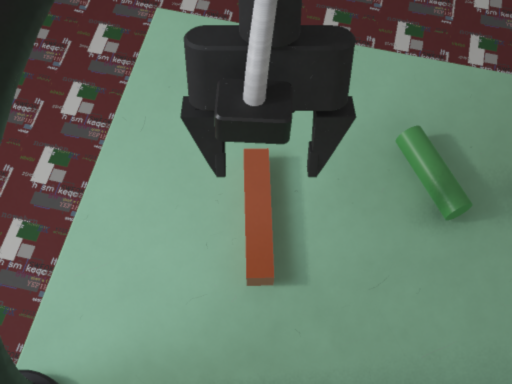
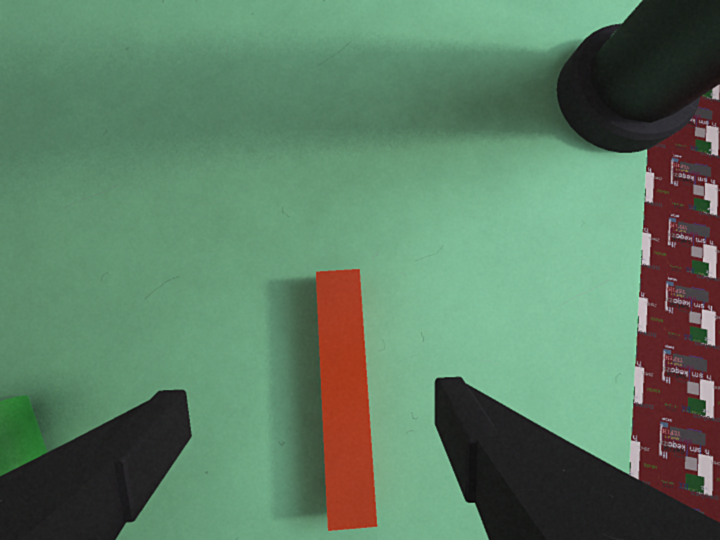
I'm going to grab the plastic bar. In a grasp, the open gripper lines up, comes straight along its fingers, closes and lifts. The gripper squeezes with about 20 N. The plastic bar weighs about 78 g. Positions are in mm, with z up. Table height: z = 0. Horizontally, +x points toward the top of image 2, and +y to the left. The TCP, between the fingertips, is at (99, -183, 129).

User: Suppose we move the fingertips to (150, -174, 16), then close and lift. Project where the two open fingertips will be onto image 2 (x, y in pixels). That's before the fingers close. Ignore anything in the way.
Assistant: (266, 282) and (375, 278)

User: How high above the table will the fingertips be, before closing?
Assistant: 16 mm

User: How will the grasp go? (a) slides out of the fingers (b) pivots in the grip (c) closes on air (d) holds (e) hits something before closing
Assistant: d

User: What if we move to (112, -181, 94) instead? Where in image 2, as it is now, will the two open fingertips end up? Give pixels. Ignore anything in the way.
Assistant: (230, 355) and (406, 347)

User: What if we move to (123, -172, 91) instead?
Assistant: (210, 323) and (381, 316)

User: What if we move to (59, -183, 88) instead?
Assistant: (232, 502) and (412, 492)

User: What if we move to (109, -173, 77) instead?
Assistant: (225, 358) and (382, 352)

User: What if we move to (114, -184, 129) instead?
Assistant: (199, 355) and (436, 345)

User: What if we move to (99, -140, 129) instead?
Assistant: (28, 414) and (278, 402)

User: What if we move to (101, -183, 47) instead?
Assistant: (264, 371) and (396, 366)

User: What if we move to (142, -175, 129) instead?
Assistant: (174, 255) and (401, 246)
